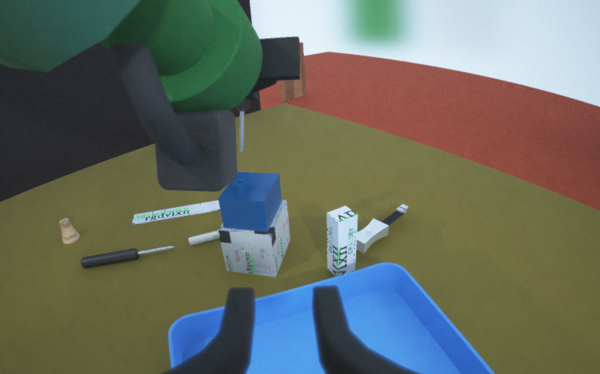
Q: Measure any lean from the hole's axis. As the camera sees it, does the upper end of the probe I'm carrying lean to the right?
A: Yes

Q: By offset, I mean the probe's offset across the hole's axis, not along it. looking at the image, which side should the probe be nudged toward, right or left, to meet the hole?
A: left

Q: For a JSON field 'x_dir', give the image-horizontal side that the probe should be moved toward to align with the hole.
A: left

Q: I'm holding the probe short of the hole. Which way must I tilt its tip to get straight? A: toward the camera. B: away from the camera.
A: A

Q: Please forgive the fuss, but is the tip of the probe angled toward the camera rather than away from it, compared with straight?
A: No

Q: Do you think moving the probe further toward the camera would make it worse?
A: No

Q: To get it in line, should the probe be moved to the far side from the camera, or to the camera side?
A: To the camera side, 11.3 mm.

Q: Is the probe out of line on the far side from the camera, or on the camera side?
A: On the far side from the camera, 11.3 mm.
